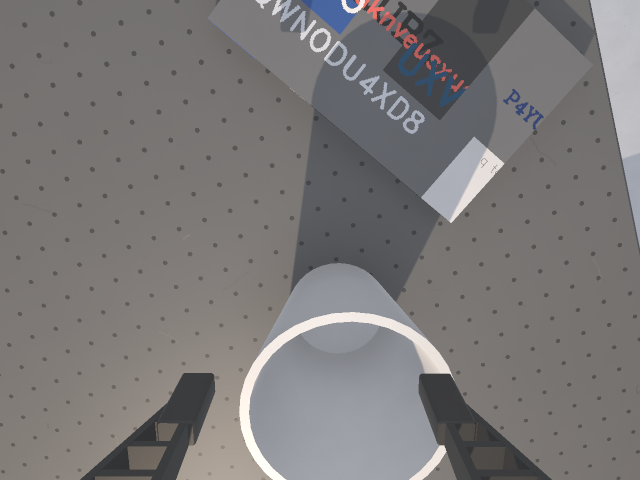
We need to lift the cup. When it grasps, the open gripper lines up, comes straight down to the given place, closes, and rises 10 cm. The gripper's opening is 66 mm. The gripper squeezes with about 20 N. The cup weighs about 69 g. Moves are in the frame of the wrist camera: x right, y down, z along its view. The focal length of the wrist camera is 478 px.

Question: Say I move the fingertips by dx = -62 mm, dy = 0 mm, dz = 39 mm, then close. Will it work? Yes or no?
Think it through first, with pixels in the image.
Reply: Open fingertips: [84, 354] and [247, 354]
Their height above the table: 70 mm
Way in: a finger hits the cup at [250, 397].
Answer: No

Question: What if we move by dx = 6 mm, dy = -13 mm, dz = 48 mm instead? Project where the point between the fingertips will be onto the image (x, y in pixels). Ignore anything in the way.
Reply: [331, 319]

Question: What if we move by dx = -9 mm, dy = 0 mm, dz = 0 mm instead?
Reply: [287, 383]
